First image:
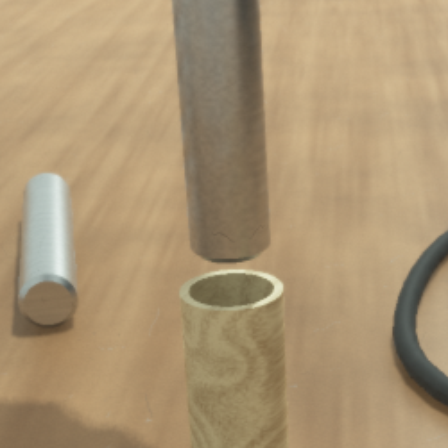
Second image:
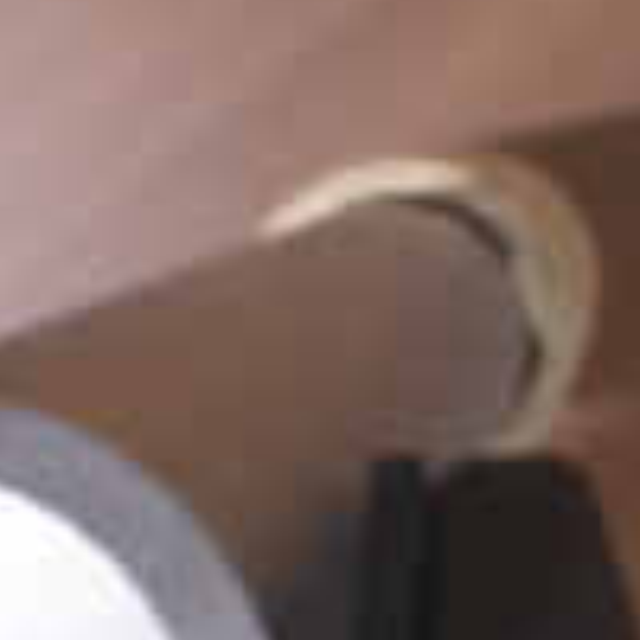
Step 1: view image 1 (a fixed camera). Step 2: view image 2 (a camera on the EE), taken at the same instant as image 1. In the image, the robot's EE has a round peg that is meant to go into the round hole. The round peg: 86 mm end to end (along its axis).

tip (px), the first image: (230, 251)
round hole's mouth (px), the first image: (231, 289)
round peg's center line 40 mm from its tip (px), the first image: (217, 25)
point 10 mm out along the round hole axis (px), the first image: (228, 237)
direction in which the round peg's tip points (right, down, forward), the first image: [0.04, 0.91, 0.41]
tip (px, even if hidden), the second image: (386, 341)
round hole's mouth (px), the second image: (402, 334)
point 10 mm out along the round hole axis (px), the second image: (381, 352)
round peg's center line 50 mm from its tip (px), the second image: (219, 491)
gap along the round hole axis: 7.5 mm
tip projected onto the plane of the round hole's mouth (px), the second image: (402, 328)
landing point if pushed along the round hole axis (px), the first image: (232, 289)
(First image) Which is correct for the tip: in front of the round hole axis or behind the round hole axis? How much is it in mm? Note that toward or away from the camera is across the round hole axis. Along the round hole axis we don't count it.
in front, 0.2 mm
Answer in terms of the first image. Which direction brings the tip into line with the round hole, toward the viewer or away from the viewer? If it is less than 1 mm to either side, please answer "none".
none
